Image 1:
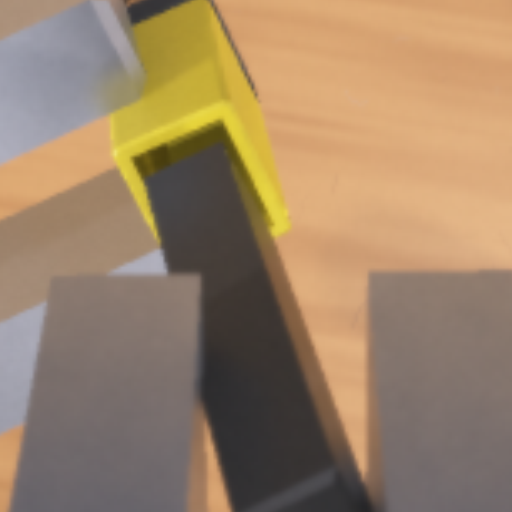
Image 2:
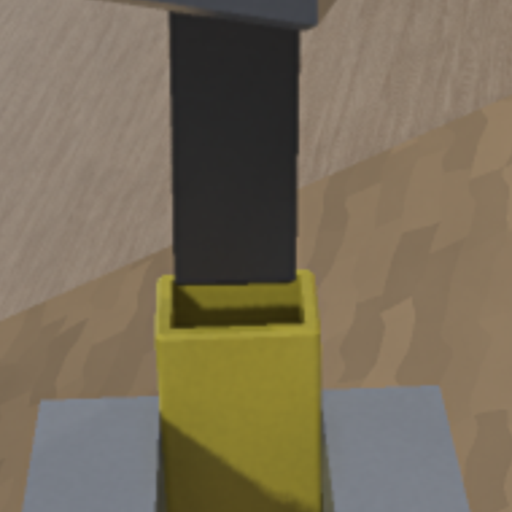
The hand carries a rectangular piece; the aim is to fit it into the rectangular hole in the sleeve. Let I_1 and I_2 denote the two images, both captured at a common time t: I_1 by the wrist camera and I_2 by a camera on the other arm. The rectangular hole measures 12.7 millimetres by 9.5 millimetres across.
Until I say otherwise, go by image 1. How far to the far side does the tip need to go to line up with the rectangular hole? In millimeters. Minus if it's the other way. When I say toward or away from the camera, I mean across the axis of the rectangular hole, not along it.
0
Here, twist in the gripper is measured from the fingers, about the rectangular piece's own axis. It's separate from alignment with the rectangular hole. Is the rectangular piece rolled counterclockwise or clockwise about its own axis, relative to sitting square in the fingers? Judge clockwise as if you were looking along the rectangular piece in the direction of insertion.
counterclockwise
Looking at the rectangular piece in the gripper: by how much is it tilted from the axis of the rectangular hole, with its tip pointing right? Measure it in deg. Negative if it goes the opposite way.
-3
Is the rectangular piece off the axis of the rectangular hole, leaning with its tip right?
no
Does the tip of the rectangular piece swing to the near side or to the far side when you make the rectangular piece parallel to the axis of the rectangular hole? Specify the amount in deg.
1° to the far side
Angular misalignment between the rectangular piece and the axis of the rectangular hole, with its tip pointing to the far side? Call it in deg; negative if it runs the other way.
-1
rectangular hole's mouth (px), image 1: (203, 192)
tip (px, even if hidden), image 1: (207, 204)
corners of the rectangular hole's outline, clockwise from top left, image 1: (130, 158), (221, 117), (274, 225), (185, 264)
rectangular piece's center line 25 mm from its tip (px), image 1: (248, 333)
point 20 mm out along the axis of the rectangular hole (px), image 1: (221, 288)
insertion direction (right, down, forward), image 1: [-0.14, -0.41, 0.90]
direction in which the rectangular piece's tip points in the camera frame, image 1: [-0.20, -0.42, 0.89]
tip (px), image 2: (233, 269)
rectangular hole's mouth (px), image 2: (236, 301)
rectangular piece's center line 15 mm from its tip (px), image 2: (233, 120)
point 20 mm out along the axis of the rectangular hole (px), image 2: (229, 108)
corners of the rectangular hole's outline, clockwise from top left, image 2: (171, 279), (300, 275), (305, 323), (170, 329)
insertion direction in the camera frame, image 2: [0.02, 0.86, 0.51]
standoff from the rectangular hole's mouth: 3 mm
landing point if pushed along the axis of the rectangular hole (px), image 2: (234, 300)
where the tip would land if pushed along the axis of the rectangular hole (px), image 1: (204, 189)
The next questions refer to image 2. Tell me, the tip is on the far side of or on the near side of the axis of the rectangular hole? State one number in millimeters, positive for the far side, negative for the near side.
0
